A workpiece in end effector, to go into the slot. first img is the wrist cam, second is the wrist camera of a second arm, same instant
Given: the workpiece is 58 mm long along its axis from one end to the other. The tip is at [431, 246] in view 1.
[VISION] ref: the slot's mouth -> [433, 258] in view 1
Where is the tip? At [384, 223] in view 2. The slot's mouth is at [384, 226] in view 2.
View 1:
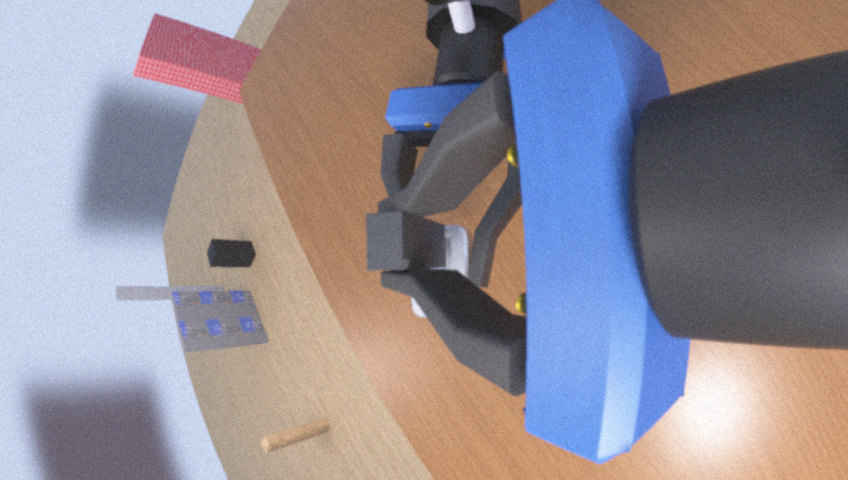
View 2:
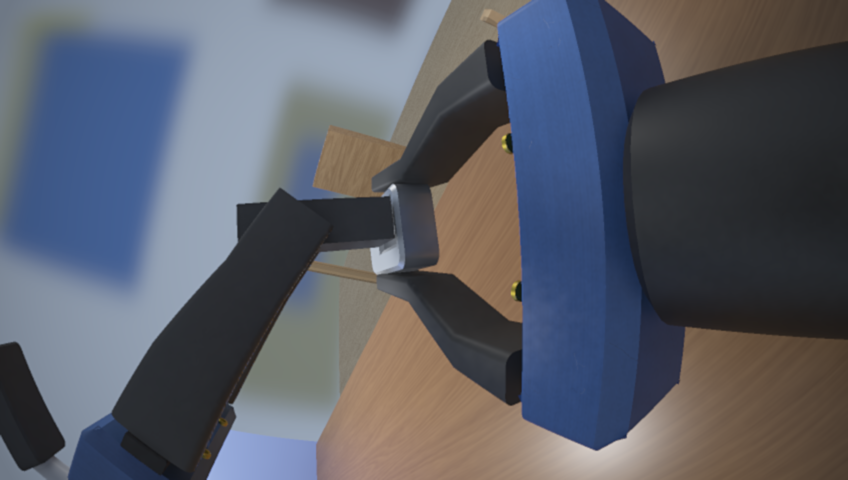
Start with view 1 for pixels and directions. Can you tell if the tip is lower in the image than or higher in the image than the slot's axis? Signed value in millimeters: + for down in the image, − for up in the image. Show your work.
Tip at [431, 246], slot at [433, 258]
Gap along the axis ≈ 1.9 mm
Pushed straight in, it lands at [432, 246]
Its miss has a component of 12.2 px up in the image
Scale that way ≈ 1.78 px/mm
Offset = 12.2 / 1.78 = 6.9 mm
Final answer: -6.9
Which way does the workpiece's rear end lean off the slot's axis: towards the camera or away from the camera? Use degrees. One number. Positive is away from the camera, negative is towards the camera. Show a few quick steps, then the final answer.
If it were straight, the workpiece would be seen about 20° from end-on
It's seen about 20° from end-on
Its rear end leans 20 - 20 = 0°
Final answer: 0
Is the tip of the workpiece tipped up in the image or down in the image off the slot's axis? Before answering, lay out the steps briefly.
Tip at [431, 246]
50 mm back along its center line: [392, 241]
If it were straight, that would be at [391, 246]
The difference has a component of 4.2 px up in the image
At about 2.36 px/mm, that's 4.2 / 2.36 = 1.8 mm
Its rear end leans asin(1.8 / 50) = 2° that way, so its tip points down in the image
Final answer: Down
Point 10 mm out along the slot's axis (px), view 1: [427, 259]
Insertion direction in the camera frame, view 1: [0.36, 0.02, 0.93]
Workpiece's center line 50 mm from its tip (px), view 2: [260, 231]
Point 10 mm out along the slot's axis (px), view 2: [361, 228]
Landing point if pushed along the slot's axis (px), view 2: [388, 223]
